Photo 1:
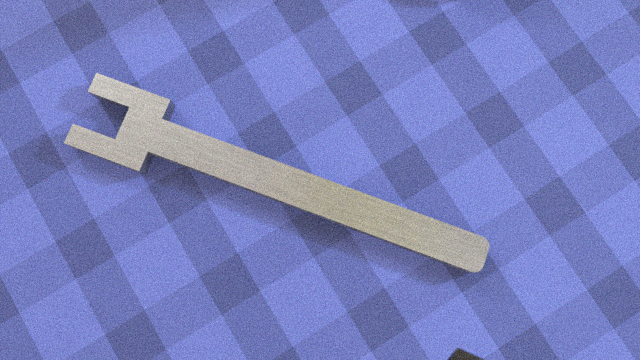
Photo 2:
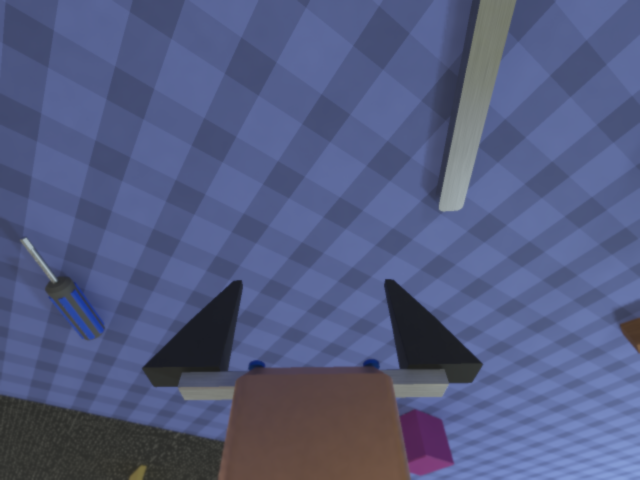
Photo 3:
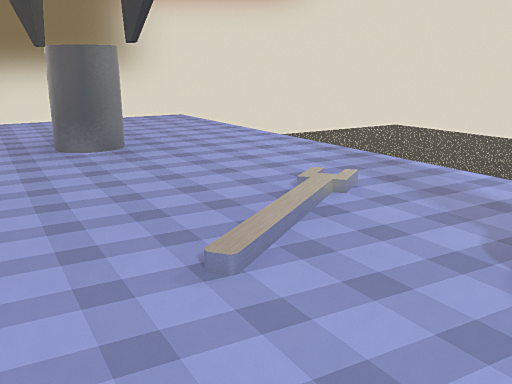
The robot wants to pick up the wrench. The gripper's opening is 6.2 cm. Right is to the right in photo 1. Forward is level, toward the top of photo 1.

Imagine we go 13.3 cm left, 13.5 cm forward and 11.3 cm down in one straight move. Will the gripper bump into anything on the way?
Yes
